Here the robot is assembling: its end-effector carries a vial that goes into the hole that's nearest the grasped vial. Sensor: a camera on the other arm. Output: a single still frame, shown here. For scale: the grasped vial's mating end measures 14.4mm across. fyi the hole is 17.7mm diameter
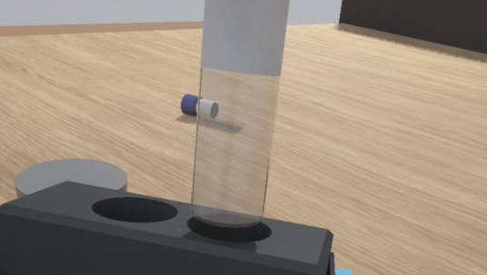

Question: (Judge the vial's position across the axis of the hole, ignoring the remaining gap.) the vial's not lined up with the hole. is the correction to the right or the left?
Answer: to the right
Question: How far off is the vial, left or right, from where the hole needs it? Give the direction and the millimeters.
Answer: 1 mm left
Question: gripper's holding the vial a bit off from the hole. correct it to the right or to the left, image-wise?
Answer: to the right
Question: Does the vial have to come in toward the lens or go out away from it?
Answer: out
